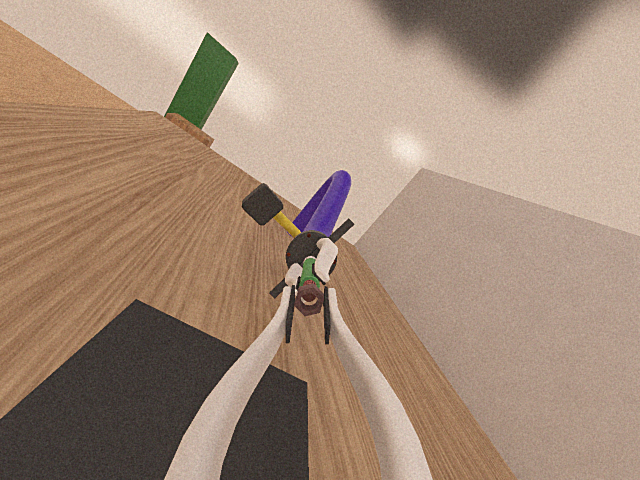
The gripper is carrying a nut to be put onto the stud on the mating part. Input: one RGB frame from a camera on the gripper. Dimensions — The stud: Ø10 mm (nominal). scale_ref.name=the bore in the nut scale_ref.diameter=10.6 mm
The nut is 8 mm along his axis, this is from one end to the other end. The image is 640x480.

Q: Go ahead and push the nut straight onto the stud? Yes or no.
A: Yes. It's lined up and straight, so slide it straight on.

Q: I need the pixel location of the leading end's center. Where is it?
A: (309, 297)

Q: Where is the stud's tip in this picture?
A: (309, 294)

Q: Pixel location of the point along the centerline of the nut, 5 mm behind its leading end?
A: (309, 299)

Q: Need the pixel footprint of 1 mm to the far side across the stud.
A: 1.5

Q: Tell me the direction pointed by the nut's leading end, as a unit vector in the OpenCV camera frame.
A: [-0.03, -0.10, 0.99]

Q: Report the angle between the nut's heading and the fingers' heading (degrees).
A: 16

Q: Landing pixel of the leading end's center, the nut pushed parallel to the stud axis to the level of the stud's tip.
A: (309, 294)
